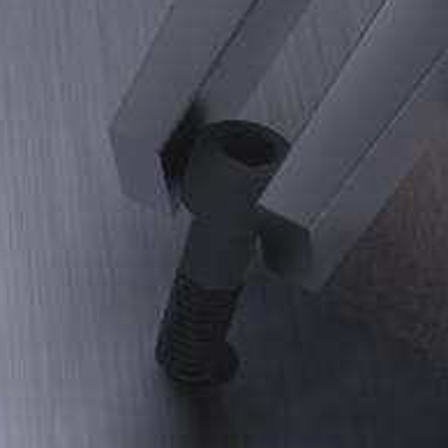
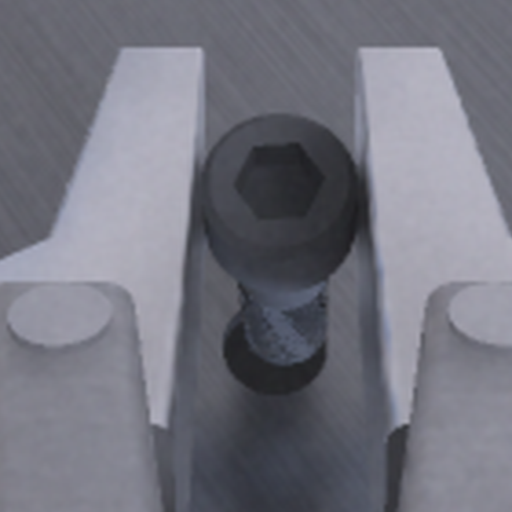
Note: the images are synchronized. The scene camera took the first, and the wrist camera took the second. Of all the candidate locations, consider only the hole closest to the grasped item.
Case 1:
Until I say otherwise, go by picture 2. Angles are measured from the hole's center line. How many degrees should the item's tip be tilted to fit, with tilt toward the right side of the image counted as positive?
-2°
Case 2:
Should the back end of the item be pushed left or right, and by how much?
Right, 2°
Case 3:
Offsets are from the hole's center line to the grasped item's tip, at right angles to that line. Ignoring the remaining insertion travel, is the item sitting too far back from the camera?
Yes.
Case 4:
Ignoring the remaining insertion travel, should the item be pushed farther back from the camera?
No.
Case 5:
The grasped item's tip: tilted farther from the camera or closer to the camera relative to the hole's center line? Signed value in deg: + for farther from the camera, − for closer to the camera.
7
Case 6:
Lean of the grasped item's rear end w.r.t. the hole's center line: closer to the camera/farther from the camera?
closer
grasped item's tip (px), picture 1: (185, 359)
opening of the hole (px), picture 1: (198, 358)
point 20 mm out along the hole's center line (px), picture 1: (229, 192)
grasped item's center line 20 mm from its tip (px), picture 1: (238, 183)
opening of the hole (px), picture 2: (275, 345)
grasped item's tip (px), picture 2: (285, 324)
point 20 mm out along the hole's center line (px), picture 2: (283, 194)
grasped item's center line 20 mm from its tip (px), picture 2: (280, 207)
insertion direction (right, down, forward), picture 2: [-0.03, 0.64, 0.76]
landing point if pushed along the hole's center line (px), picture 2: (285, 327)
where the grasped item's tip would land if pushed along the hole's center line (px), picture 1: (184, 363)
